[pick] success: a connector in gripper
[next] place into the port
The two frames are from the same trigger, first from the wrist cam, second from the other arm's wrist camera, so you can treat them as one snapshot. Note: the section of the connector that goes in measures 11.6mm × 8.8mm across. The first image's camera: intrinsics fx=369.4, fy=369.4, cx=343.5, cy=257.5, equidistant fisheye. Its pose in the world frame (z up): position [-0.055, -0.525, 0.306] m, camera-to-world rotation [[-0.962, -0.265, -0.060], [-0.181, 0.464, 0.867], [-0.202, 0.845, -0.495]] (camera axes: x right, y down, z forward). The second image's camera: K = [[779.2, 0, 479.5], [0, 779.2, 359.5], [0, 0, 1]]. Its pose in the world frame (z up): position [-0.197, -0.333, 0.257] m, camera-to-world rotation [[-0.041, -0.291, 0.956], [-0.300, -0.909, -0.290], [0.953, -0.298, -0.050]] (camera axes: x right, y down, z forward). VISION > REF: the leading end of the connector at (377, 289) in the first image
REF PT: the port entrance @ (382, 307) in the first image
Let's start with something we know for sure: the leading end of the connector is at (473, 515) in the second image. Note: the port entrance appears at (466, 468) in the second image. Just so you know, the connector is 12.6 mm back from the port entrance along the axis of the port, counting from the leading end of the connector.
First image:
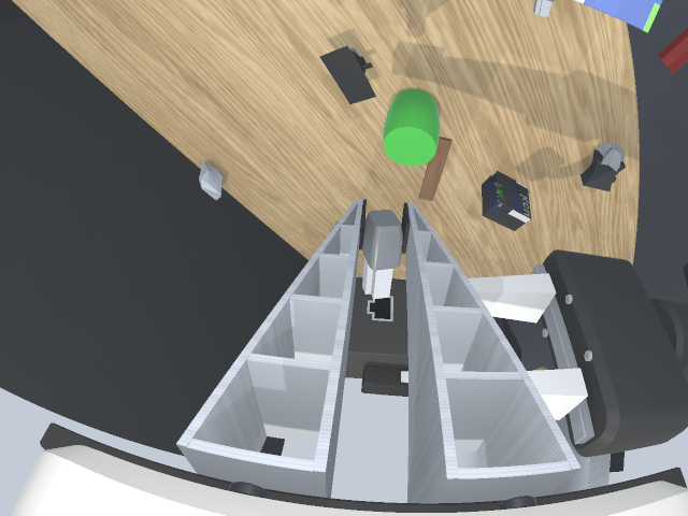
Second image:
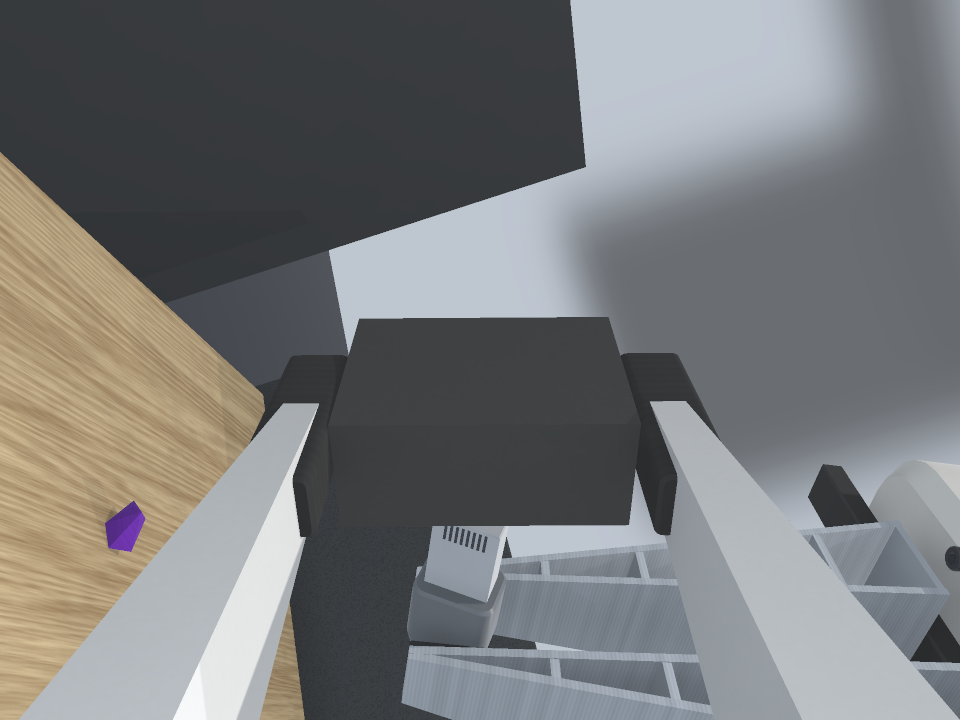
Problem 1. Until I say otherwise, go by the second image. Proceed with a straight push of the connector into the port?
Not yet. Swing the connector's rear end 9 degrees to the right, pivoting on its tip. Turn it 18 degrees clockwise, as seen from its rear end. Shift the connector 1.0 mm to the left and 3.2 mm nearer to the camera. Then push it straight in.
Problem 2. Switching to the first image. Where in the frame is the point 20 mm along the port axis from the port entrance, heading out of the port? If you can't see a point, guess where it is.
(386, 275)
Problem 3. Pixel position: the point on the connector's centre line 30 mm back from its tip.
(383, 223)
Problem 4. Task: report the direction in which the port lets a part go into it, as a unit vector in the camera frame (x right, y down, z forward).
[0.00, 0.73, 0.69]
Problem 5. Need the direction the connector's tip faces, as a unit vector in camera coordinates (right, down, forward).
[-0.03, 0.82, 0.57]
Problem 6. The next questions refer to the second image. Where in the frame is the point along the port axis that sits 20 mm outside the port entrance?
(468, 561)
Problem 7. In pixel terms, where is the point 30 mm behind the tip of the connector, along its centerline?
(450, 638)
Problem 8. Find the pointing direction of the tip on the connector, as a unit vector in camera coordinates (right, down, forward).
[0.15, -0.86, -0.49]
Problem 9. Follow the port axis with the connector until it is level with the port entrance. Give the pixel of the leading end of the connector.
(472, 455)
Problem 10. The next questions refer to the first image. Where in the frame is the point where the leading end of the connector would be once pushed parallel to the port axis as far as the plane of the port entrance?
(375, 309)
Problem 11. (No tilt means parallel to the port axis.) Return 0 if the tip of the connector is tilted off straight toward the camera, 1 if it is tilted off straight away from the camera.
0
